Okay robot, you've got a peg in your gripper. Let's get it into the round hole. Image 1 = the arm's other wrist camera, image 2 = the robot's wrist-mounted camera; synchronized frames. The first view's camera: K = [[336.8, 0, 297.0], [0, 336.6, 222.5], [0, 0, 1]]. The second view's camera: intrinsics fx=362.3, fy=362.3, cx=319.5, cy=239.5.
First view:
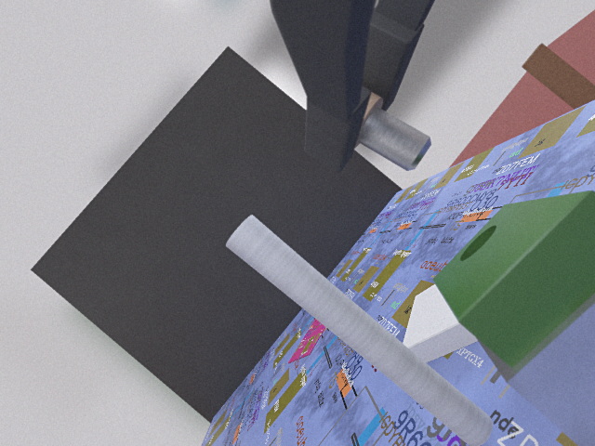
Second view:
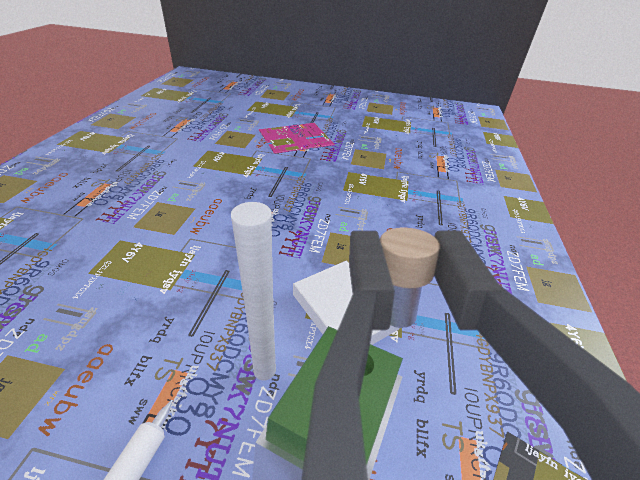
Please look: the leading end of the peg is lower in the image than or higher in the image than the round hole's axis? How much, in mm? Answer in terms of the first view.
12.1 mm higher
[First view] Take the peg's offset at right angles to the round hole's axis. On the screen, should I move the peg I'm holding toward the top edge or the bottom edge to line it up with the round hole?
bottom
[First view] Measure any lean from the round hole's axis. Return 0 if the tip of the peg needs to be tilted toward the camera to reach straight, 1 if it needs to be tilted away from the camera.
0
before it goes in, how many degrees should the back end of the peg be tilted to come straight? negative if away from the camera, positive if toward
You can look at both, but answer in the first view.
-4°
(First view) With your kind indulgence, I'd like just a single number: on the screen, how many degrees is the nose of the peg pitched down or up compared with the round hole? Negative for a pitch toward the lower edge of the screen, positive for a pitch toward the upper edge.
+7°
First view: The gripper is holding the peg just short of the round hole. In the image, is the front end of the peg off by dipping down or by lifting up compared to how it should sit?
up
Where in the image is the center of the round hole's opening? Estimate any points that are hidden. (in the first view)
(477, 243)
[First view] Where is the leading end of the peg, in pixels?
(423, 157)
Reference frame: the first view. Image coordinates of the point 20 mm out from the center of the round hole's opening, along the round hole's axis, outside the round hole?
(432, 207)
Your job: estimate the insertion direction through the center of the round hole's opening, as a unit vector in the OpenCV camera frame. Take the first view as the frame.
[0.73, 0.65, -0.21]
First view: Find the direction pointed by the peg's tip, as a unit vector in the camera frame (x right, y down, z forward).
[0.81, 0.55, -0.19]
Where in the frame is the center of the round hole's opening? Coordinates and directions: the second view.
(356, 361)
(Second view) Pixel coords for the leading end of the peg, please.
(397, 319)
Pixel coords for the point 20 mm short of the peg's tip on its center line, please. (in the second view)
(403, 280)
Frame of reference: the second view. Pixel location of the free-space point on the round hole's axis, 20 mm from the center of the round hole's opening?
(364, 331)
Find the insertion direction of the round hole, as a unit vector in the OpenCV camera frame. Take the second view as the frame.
[-0.14, 0.85, 0.50]
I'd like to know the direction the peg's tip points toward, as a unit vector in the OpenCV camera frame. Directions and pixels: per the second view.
[0.00, 0.87, 0.50]
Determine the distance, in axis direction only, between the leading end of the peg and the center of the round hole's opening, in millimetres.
34.6
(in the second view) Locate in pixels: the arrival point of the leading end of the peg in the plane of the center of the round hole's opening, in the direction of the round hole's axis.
(379, 374)
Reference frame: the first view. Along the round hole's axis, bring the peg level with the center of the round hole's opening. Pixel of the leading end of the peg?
(503, 217)
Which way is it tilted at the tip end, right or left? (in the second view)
right
